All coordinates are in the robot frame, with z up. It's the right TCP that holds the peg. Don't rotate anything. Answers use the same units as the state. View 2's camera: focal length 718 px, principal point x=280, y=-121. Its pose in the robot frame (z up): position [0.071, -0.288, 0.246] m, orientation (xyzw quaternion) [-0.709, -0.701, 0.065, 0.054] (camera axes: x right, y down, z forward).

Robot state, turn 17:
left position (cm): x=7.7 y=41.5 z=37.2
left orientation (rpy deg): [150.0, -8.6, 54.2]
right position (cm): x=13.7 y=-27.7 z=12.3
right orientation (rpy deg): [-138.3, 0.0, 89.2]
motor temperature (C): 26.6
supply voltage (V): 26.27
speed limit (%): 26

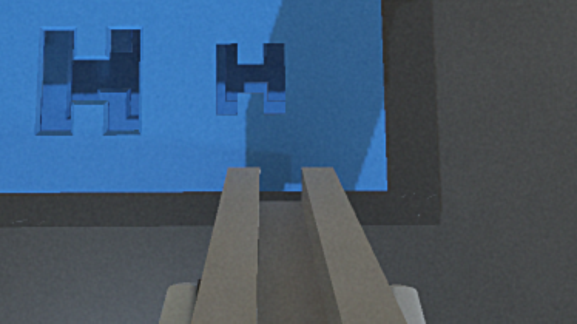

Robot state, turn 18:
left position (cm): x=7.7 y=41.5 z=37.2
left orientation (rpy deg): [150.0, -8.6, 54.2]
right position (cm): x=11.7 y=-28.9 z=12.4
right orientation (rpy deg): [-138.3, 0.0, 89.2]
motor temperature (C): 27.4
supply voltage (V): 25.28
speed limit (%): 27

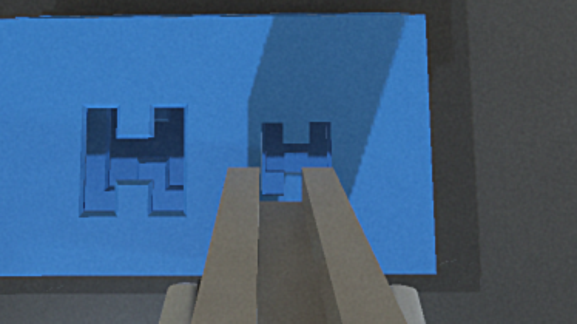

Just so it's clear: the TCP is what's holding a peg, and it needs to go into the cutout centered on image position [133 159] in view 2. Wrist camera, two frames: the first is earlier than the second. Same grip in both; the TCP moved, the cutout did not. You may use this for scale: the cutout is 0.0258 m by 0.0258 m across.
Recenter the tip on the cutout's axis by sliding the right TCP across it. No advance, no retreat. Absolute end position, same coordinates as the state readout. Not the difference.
x=10.5 y=-32.7 z=12.4
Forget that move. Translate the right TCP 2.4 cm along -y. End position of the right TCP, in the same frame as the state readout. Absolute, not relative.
x=11.7 y=-31.3 z=12.4
